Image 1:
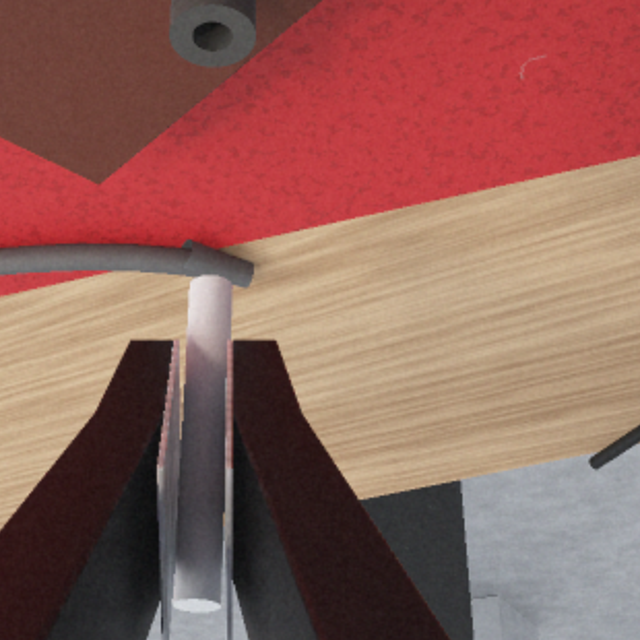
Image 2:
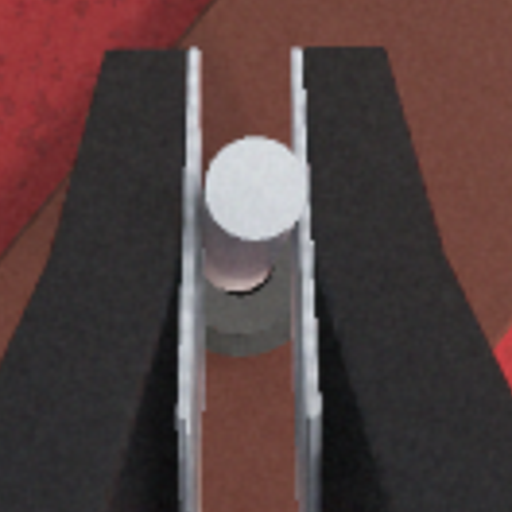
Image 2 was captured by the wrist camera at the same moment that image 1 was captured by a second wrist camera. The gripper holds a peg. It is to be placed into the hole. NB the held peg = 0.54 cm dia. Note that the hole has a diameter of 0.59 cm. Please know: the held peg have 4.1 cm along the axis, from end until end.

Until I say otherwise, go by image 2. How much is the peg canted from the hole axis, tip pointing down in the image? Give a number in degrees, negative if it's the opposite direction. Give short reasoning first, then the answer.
Tip at (236, 252)
30 mm back along its center line: (249, 209)
If it were straight, that would be at (240, 231)
The difference has a component of 22.4 px up in the image
At about 17.56 px/mm, that's 22.4 / 17.56 = 1.3 mm
Its rear end leans asin(1.3 / 30) = 2° that way, so its tip points down in the image
So: 2
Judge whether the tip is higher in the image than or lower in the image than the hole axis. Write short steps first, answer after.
Tip at (236, 252), hole at (241, 262)
Gap along the axis ≈ 42.7 mm
Pushed straight in, it lands at (232, 272)
Its miss has a component of 9.6 px down in the image
Scale that way ≈ 11.43 px/mm
Offset = 9.6 / 11.43 = 0.8 mm
So: Lower
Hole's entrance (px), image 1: (212, 36)
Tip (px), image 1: (211, 286)
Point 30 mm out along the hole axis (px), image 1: (207, 207)
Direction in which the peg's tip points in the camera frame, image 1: [0.03, -0.90, 0.44]
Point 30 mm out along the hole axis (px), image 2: (244, 248)
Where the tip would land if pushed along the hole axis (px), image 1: (217, 32)
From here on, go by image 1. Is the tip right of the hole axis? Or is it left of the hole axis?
Right
